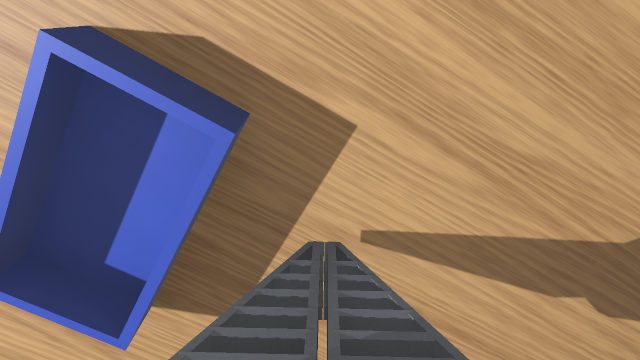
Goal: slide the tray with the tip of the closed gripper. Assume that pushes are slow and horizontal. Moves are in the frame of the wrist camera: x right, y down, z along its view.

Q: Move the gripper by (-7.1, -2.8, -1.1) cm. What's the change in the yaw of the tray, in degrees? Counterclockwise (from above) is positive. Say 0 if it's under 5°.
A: 32

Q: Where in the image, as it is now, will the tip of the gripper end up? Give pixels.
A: (101, 165)

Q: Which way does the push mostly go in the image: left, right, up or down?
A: left

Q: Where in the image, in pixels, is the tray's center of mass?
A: (113, 197)

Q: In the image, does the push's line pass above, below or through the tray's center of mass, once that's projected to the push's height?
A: Above it
